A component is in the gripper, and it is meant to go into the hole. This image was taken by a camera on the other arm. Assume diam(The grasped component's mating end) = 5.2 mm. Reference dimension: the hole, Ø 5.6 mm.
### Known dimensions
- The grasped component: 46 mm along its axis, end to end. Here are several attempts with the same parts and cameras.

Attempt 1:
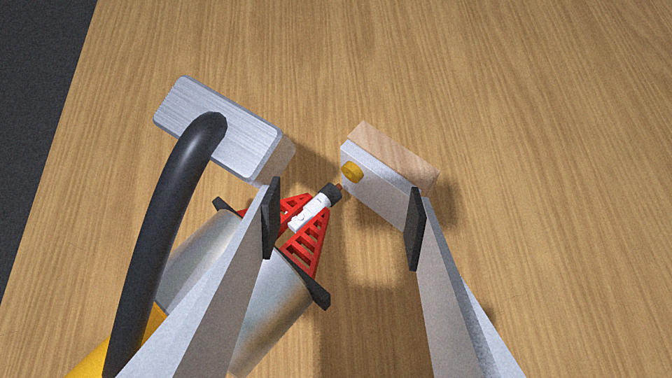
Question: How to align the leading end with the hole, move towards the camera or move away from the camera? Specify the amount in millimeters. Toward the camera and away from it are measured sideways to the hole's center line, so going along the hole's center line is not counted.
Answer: Towards, 1.7 mm
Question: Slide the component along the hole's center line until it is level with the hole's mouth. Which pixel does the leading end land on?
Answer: [349, 176]
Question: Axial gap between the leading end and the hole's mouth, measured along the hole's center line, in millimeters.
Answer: 10.1 mm

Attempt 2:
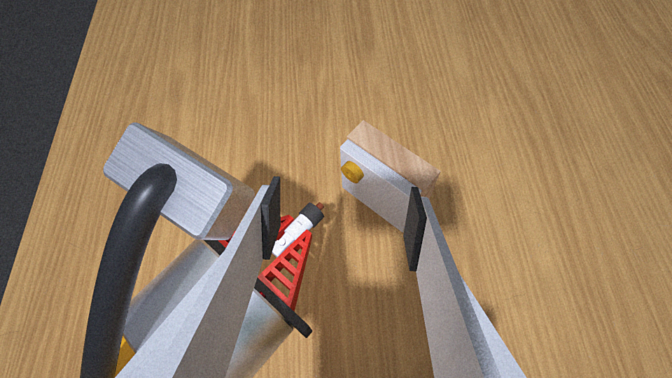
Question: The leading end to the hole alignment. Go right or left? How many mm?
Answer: Left, 0.1 mm
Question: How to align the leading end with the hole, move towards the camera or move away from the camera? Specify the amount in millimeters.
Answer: Towards, 0.2 mm
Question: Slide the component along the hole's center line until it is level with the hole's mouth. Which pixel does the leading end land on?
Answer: [349, 175]
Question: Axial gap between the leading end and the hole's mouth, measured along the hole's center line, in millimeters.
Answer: 29.8 mm

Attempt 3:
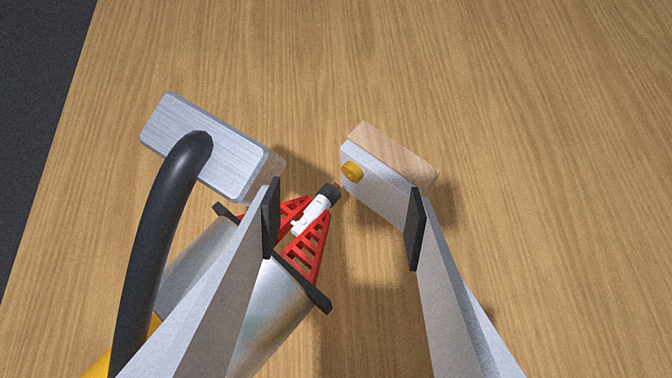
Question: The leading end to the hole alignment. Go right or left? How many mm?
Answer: Right, 1.3 mm
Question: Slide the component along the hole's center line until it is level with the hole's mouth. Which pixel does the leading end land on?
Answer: [348, 173]
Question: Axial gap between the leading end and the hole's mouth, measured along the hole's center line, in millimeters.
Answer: 11.9 mm
